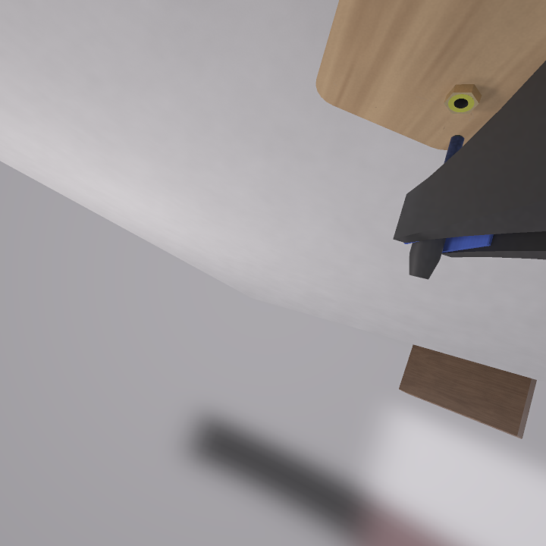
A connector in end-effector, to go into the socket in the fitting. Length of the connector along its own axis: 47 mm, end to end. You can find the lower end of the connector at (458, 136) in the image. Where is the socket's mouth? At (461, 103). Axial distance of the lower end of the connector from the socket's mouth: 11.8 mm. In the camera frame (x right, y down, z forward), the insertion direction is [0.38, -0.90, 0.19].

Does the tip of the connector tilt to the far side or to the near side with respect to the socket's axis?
near side
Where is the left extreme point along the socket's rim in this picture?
(453, 102)
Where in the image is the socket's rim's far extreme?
(459, 108)
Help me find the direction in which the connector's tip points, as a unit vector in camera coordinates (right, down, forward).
[0.24, -0.97, -0.08]
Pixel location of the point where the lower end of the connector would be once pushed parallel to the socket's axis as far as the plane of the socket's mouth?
(468, 107)
